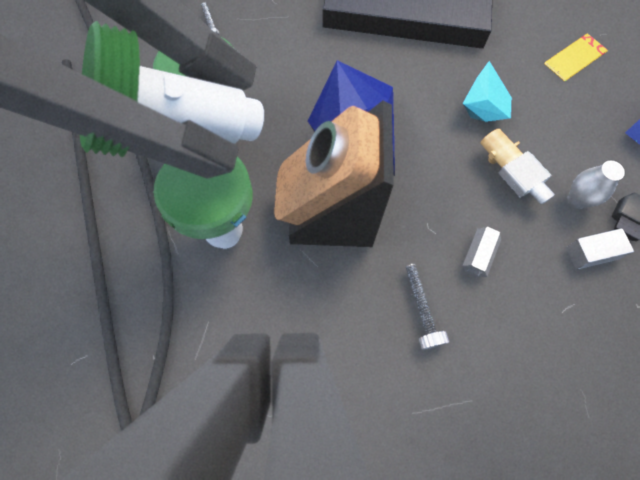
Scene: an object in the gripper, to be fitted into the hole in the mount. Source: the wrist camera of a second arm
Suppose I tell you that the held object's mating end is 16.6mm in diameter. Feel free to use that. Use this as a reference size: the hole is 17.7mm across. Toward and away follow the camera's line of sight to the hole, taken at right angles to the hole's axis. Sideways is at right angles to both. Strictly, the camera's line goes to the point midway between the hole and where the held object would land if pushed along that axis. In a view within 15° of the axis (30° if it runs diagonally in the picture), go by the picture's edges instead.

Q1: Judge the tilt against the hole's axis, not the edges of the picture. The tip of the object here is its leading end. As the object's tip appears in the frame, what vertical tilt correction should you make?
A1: Tip tilted down
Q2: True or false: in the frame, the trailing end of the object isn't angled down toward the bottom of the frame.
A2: False
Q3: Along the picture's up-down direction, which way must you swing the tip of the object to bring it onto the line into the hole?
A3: Downward
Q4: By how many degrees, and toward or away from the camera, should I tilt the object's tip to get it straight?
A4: 5 degrees, toward the camera.
